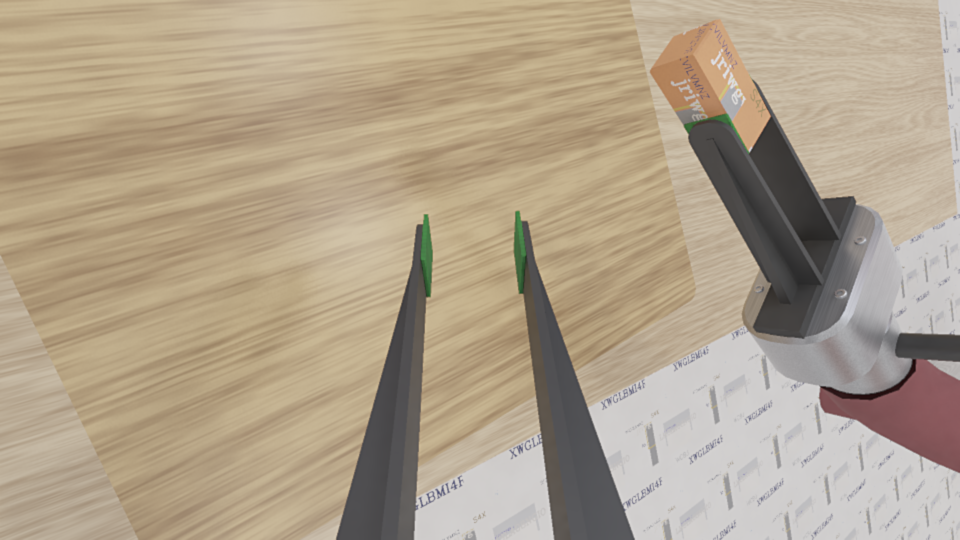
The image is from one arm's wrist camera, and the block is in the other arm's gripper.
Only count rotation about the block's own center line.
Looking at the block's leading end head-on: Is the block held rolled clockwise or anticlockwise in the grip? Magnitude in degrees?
4.8 deg clockwise
